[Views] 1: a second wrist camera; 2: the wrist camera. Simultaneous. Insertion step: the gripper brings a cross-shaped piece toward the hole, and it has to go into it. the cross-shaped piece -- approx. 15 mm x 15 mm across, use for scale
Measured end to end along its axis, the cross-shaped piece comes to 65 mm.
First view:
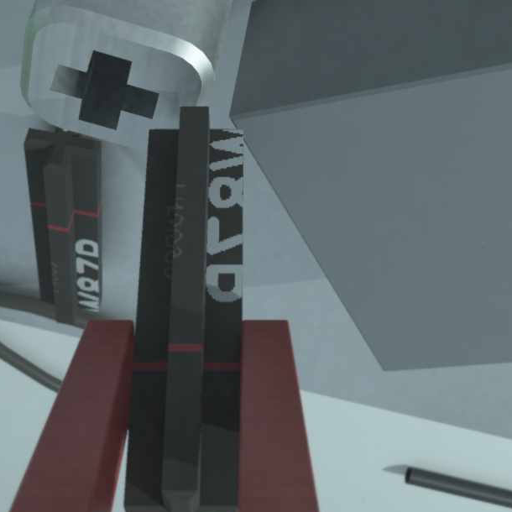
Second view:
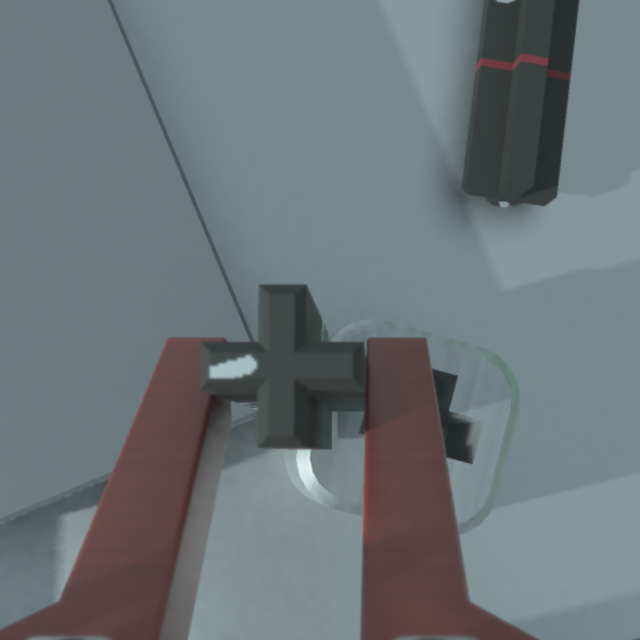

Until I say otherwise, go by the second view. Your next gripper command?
Swing the cross-shaped piece's tail end 8° right, pivoting on its tip. Roll it 15° clockwise, as seen from its tail end. Shift the cross-shaped piece 15.3 mm right and 4.2 mm toward the bottom of the picture. Then guide it straight in.
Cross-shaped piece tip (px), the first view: (196, 133)
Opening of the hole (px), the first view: (104, 91)
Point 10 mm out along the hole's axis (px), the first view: (90, 139)
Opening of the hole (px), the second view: (421, 427)
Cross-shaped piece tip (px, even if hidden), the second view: (316, 396)
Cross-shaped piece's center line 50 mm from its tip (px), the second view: (292, 374)
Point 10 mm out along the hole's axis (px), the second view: (434, 425)
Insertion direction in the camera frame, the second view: [-0.14, 0.09, 0.99]
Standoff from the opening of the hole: 3.0 mm
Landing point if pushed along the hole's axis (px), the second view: (314, 396)
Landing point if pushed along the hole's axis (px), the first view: (200, 119)

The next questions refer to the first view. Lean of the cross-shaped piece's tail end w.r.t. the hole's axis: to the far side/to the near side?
Near side
